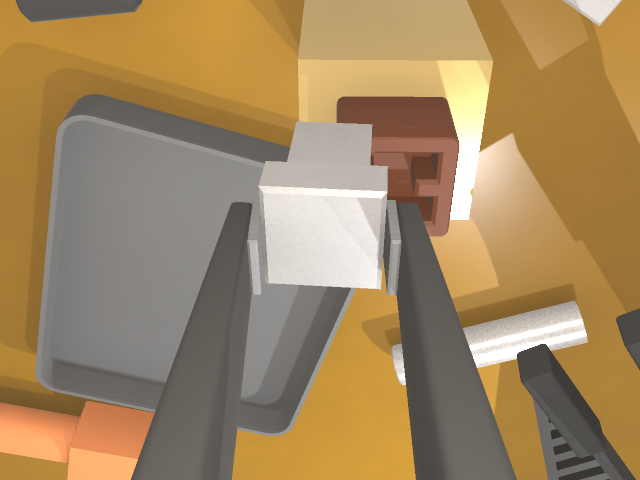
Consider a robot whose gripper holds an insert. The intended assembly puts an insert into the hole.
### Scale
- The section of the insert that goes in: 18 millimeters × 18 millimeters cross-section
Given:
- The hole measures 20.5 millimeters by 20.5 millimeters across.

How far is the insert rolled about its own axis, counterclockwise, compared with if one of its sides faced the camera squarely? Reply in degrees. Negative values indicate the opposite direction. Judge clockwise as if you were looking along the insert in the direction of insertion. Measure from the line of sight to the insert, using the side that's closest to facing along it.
6
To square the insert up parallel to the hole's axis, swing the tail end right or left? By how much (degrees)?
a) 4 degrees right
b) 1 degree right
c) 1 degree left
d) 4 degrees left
a
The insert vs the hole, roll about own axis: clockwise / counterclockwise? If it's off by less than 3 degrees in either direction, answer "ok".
ok
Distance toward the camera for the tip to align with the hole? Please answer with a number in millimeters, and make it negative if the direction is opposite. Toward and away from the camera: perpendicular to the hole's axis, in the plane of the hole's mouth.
-12
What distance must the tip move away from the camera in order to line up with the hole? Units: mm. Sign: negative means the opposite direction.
12
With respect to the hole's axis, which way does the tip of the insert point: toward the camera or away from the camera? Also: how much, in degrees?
0 degrees
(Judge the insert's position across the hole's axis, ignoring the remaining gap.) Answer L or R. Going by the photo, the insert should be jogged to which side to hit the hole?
R
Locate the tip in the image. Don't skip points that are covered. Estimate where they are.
(334, 154)
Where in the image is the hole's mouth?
(394, 190)
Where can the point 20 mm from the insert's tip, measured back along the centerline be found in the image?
(327, 200)
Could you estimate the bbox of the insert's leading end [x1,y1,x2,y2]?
[299, 122, 369, 184]
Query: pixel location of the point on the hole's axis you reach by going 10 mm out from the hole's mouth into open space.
(397, 212)
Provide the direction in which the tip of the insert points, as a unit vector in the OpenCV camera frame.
[0.08, -0.60, 0.79]
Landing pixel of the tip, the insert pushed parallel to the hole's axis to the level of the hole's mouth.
(334, 153)
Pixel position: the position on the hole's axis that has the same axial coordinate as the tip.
(395, 191)
